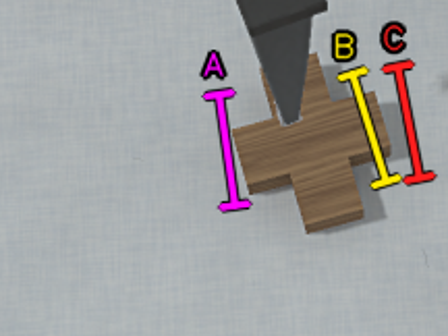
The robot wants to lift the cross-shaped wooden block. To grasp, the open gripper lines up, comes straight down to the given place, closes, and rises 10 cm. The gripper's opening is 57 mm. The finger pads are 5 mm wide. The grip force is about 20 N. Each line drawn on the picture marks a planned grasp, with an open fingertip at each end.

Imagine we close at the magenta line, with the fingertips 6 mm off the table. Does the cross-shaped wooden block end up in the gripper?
No
